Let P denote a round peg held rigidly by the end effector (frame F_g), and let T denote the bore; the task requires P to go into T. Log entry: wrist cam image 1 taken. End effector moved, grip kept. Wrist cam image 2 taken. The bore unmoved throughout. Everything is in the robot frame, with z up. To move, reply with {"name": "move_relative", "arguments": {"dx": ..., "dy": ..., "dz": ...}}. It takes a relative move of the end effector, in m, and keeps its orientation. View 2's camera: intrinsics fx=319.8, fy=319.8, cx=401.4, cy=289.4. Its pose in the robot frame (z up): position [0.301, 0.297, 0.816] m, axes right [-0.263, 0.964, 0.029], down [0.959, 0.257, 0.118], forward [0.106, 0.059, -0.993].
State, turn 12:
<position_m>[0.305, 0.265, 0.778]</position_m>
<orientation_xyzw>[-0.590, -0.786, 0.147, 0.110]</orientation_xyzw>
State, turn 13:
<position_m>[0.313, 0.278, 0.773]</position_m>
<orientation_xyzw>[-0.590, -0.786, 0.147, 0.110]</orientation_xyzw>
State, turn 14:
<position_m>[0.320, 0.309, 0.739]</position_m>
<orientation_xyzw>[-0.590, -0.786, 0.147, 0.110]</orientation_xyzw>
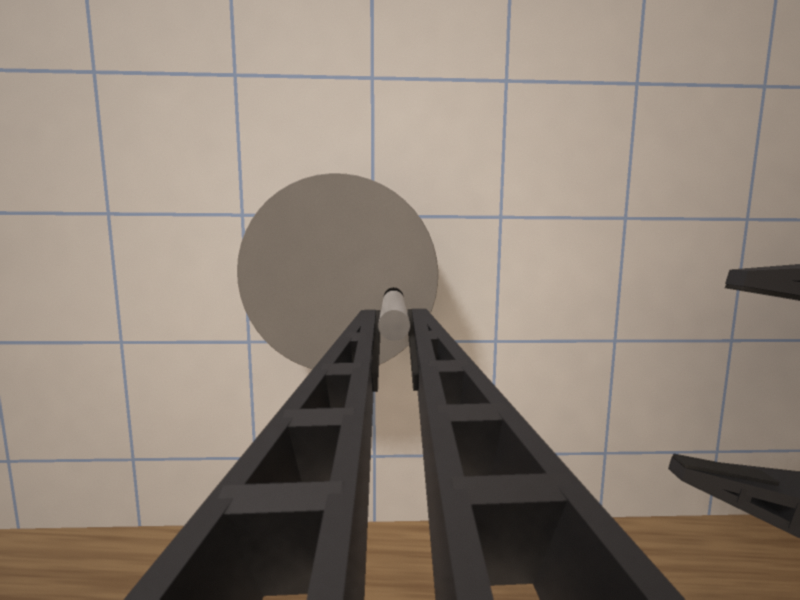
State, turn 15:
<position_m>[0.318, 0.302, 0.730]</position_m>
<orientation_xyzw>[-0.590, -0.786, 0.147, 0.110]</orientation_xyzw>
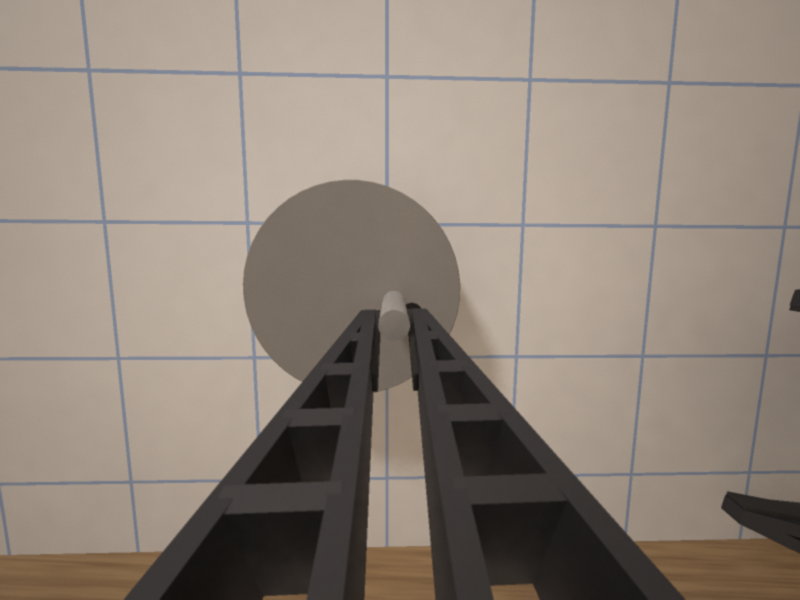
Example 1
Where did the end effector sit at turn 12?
[0.305, 0.265, 0.778]
